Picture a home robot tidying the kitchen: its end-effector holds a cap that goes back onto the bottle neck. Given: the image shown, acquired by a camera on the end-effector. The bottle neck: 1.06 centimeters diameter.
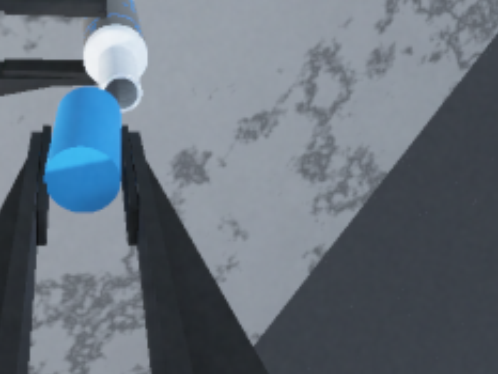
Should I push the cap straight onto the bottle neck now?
Not yet. Swing the cap's rear end 4° to the right, pivoting on its leading end. Shift the cap 8.1 mm to the right. Then slide it straight on.
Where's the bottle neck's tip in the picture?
(120, 93)
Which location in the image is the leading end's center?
(89, 115)
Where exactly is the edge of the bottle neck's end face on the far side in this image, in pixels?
(122, 112)
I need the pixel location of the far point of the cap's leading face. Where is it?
(92, 143)
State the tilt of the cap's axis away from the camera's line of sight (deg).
28
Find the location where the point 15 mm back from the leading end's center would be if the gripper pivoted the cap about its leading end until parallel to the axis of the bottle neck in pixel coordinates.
(90, 148)
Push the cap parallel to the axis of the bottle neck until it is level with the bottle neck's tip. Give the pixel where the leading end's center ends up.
(88, 94)
